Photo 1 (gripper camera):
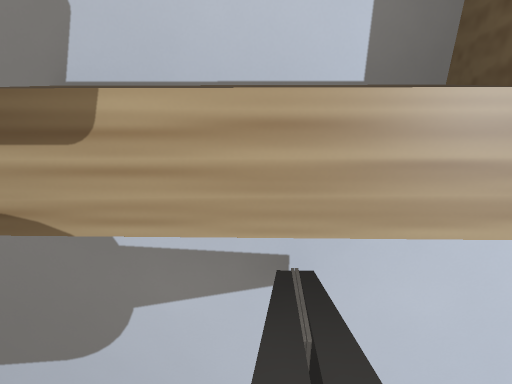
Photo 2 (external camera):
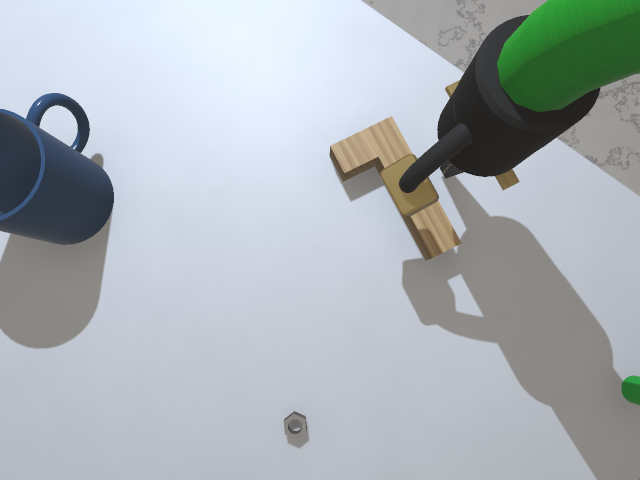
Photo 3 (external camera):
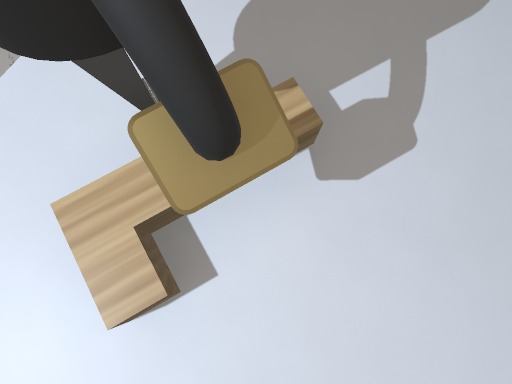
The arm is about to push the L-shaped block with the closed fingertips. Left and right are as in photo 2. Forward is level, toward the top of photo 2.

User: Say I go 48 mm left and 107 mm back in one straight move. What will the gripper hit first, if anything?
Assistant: The L-shaped block
